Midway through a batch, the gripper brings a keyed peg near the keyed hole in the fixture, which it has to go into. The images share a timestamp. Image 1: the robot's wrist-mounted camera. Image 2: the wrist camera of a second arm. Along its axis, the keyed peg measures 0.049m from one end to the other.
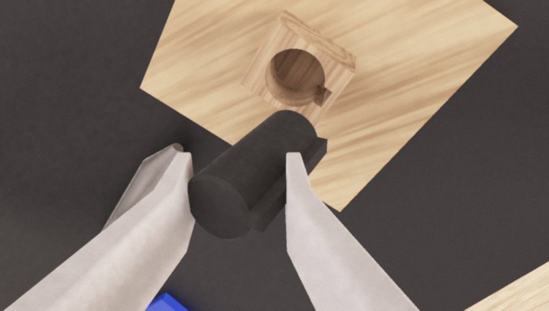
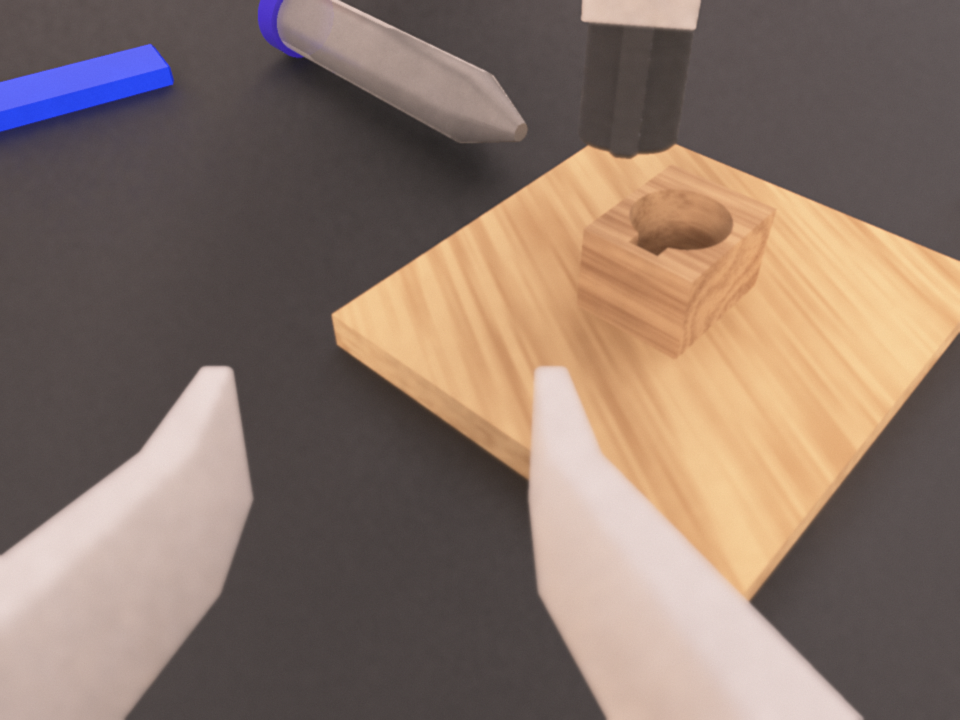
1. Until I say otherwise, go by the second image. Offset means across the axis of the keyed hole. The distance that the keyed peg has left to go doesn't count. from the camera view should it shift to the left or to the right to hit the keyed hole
to the right
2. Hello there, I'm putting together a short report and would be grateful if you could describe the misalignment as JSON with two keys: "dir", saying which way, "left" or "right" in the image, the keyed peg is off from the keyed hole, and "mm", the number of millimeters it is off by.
{"dir": "left", "mm": 15}
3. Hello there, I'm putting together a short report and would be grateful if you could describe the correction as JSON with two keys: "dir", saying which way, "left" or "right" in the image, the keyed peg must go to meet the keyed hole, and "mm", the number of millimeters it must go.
{"dir": "right", "mm": 15}
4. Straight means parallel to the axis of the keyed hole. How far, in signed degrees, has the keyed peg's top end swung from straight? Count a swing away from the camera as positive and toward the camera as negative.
+16°
